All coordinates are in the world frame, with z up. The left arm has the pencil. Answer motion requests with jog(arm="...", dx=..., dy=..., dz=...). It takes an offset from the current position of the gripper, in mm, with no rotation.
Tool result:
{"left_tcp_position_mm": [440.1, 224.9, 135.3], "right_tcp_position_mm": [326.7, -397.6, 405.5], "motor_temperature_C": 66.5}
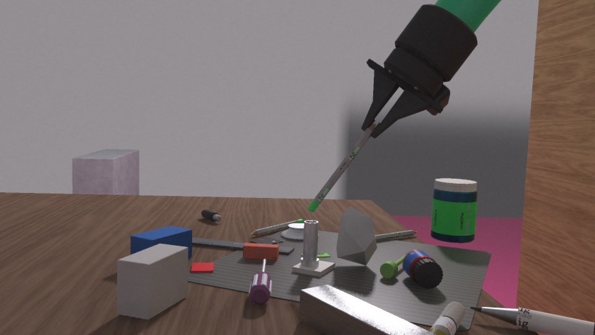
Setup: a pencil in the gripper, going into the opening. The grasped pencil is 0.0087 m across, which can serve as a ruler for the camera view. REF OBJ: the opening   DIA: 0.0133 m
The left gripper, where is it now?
[440.1, 224.9, 135.3]
